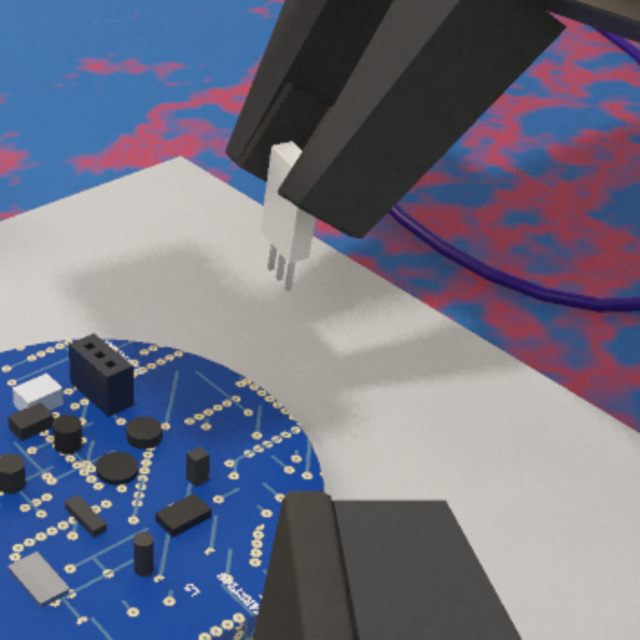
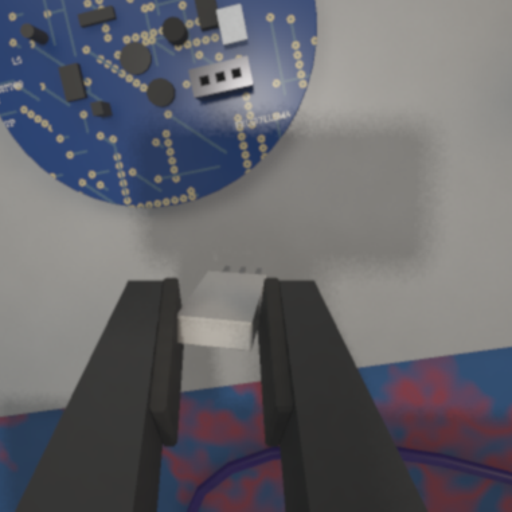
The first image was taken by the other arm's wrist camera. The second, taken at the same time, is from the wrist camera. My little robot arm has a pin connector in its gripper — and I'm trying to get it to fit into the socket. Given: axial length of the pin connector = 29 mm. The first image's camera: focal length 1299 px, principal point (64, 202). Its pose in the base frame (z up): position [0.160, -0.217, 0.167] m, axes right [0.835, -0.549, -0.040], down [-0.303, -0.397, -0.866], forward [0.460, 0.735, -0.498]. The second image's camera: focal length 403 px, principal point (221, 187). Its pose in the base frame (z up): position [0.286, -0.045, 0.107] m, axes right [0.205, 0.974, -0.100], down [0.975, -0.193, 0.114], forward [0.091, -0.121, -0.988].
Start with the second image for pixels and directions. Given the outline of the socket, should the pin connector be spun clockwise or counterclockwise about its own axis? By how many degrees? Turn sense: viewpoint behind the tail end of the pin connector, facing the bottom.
counterclockwise, 12 degrees
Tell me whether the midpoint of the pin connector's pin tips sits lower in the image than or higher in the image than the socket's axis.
lower
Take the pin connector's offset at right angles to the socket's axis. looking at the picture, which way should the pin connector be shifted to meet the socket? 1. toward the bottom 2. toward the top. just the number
2
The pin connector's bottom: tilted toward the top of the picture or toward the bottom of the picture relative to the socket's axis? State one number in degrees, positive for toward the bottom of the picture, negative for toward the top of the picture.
-1
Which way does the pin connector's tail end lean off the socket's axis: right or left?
left
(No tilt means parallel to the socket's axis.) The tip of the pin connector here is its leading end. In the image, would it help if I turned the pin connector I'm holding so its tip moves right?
No
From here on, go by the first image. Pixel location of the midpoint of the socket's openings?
(100, 354)
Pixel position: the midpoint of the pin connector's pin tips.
(279, 279)
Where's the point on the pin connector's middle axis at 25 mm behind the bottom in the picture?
(294, 176)
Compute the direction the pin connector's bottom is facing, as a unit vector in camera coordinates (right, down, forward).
[-0.02, 0.82, 0.58]
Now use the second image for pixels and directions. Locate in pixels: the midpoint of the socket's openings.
(220, 76)
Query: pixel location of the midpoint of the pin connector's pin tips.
(243, 269)
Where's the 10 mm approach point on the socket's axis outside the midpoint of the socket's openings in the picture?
(215, 68)
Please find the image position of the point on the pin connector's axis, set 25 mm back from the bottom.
(219, 321)
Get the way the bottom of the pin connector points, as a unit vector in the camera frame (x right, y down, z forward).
[0.21, -0.14, 0.97]
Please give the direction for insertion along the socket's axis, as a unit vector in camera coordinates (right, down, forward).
[0.10, -0.11, 0.99]
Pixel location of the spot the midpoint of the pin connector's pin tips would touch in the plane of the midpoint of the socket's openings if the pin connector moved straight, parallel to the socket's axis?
(244, 265)
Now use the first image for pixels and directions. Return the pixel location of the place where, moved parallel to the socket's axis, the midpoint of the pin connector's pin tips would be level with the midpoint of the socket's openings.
(278, 289)
